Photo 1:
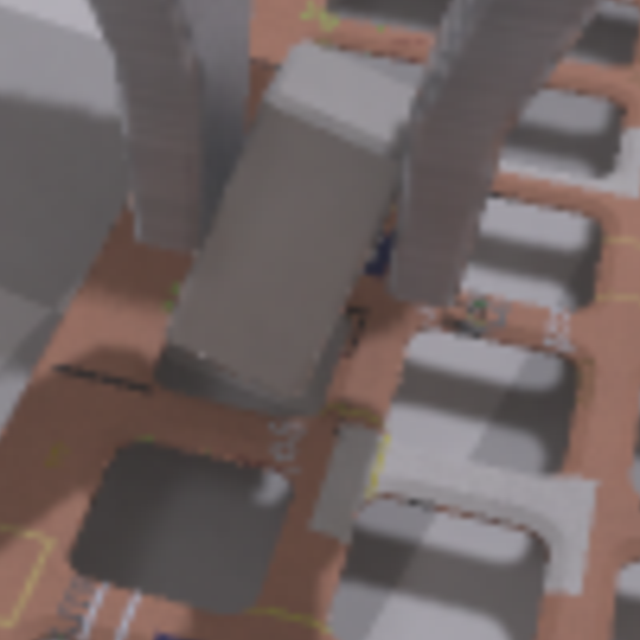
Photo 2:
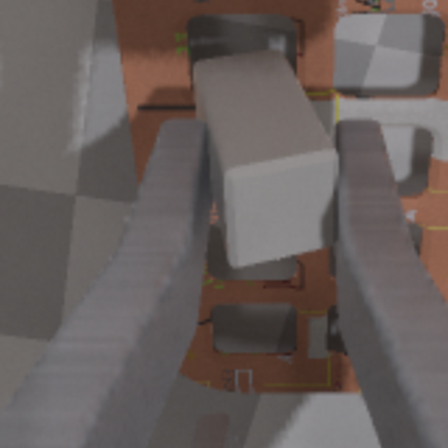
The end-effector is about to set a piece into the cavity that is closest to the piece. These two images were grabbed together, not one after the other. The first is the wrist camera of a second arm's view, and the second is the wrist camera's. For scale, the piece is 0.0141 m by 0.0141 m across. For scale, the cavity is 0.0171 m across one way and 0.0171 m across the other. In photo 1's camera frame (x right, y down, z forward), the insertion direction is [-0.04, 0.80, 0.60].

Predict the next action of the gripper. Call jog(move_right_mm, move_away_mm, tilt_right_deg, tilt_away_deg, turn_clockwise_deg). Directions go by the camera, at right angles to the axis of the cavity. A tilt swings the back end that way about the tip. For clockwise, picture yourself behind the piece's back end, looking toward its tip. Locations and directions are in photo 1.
jog(1.0, 3.2, -18, -8, 0)
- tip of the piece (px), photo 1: (244, 337)
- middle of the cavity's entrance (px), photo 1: (254, 339)
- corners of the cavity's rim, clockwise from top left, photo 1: (197, 266), (358, 301), (317, 420), (144, 379)
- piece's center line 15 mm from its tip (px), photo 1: (300, 214)
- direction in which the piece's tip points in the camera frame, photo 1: [-0.35, 0.81, 0.46]
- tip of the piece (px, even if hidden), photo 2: (239, 92)
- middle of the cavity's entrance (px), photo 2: (242, 61)
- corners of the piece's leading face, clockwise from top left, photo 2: (198, 63), (276, 50), (279, 119), (203, 133)
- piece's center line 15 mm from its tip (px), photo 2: (260, 148)
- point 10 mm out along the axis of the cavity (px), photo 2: (237, 107)
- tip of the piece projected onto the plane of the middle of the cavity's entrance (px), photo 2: (241, 78)
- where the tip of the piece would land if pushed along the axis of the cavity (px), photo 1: (242, 361)
